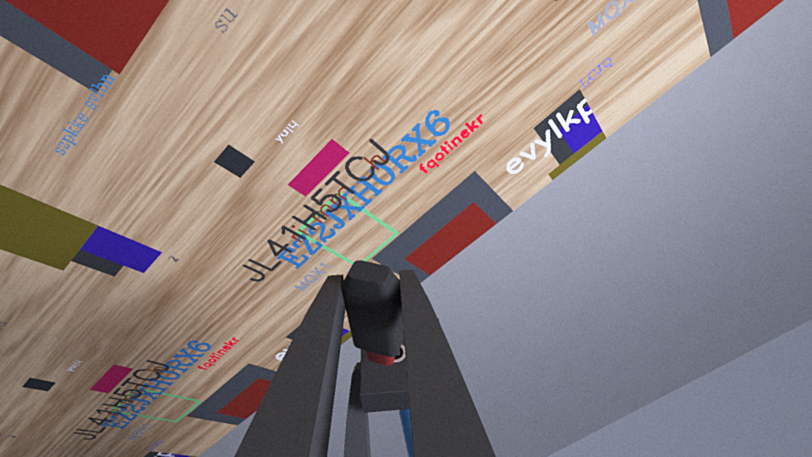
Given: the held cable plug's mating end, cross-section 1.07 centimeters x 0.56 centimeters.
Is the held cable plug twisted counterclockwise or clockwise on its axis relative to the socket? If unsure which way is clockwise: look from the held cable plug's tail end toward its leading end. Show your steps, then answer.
Across its leading end, its midline runs from (367, 353) to (394, 361)
Matched to the socket, that would run from (366, 358) to (394, 356)
So it's rolled about 22° clockwise
Answer: clockwise
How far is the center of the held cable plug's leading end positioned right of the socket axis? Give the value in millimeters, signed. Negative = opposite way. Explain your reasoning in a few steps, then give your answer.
Leading end at (380, 357), socket at (389, 352)
Gap along the axis ≈ 7.7 mm
Pushed straight in, it lands at (382, 367)
Its miss has a component of 8.8 px left
Scale that way ≈ 2.54 px/mm
Offset = 8.8 / 2.54 = 3.5 mm
Answer: -3.5
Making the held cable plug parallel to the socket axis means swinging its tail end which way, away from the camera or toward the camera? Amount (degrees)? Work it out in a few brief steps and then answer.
Leading end at (380, 357)
30 mm back along its center line: (374, 309)
If it were straight, that would be at (373, 309)
The difference has a component of 0.4 px toward the camera
At about 2.54 px/mm, that's 0.4 / 2.54 = 0.2 mm
Its tail end leans asin(0.2 / 30) = 0° that way
Answer: 0°
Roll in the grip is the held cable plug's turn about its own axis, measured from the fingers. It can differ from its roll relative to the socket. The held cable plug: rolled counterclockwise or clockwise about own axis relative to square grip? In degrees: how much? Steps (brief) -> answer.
Across its leading end, its midline runs from (367, 353) to (394, 361)
Square in the fingers, that would run from (366, 358) to (394, 356)
So it's rolled about 22° clockwise
Answer: clockwise, 22°
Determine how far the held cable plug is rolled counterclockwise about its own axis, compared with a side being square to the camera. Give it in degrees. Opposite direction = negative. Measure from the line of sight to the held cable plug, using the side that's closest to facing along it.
-28
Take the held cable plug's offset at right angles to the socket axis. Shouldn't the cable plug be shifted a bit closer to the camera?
No
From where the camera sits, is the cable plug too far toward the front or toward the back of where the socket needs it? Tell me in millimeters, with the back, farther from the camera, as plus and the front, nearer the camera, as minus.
-5.6 mm
